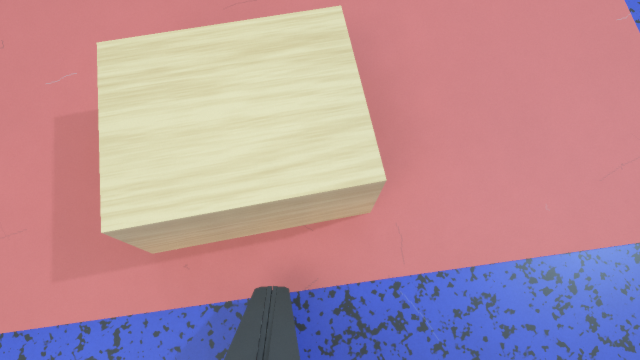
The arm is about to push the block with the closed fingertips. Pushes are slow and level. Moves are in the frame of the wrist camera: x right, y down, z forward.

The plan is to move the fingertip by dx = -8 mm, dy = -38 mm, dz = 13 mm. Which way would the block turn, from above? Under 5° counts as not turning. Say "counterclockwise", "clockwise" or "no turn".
no turn
